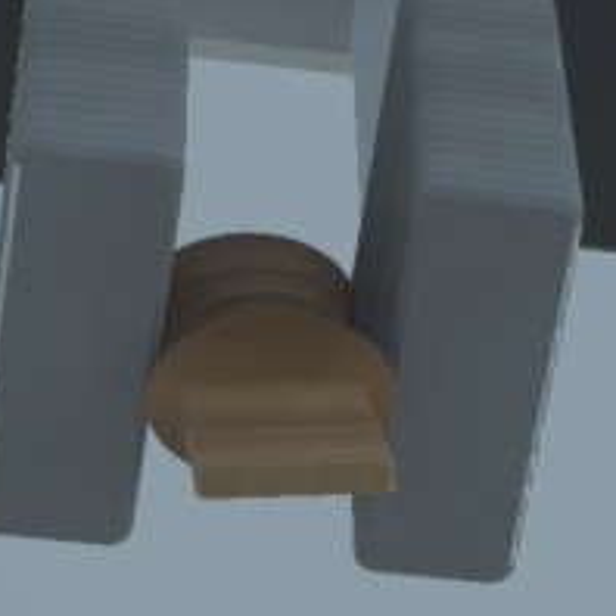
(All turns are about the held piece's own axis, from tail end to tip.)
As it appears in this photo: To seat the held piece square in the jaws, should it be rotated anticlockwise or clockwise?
Clockwise

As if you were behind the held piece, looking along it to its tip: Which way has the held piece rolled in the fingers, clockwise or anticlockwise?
Clockwise

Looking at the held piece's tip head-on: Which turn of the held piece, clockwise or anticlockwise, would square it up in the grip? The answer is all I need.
Clockwise

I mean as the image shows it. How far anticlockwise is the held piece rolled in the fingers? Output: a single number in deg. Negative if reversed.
8
